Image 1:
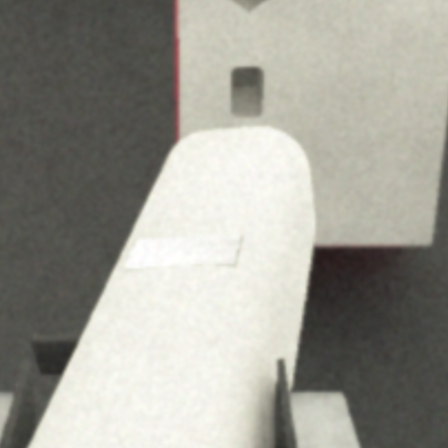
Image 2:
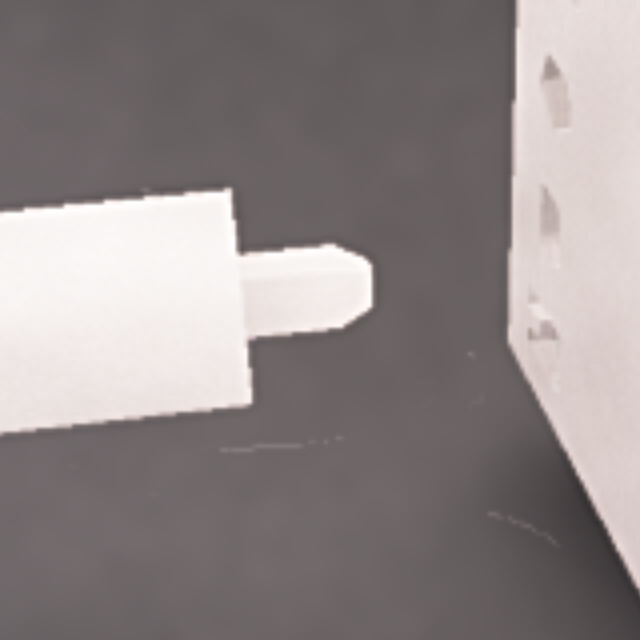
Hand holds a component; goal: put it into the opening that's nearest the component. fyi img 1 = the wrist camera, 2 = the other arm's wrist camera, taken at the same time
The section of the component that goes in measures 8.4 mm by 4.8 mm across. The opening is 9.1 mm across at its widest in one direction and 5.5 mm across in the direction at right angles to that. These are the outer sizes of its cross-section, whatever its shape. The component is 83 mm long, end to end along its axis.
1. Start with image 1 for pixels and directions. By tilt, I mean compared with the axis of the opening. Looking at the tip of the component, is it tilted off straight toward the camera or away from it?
Away

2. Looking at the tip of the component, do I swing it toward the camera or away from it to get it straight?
Toward

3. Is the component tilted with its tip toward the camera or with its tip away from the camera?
It's tilted 2° with its tip away from the camera.

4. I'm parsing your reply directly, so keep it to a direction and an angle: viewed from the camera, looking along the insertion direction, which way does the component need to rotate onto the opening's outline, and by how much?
clockwise 9°

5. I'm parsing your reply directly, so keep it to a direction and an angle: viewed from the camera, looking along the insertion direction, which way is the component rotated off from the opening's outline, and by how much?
counterclockwise 9°

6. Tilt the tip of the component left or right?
Left

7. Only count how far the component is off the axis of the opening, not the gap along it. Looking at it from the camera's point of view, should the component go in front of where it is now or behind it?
front

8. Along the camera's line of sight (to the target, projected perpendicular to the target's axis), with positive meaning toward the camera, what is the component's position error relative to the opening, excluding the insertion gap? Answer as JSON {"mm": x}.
{"mm": -1.8}
